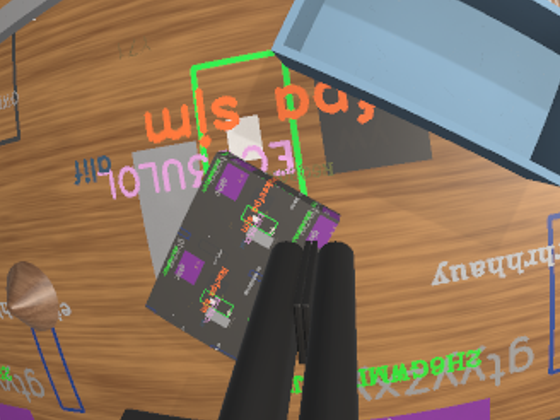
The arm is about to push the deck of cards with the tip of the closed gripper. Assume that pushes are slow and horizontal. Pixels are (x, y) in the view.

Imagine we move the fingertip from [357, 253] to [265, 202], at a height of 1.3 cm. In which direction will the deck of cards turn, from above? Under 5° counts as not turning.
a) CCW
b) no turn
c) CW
a
